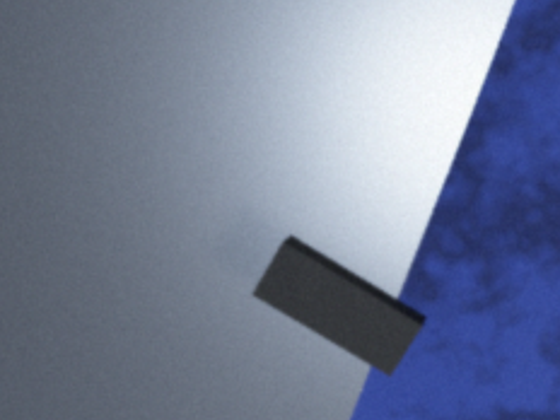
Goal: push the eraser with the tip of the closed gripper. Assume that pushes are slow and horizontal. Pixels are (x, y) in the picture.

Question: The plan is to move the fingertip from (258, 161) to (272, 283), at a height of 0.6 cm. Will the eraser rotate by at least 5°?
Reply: Yes.

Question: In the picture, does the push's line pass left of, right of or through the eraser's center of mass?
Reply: Left of it

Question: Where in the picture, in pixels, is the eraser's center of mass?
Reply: (340, 305)

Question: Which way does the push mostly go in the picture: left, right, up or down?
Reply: down
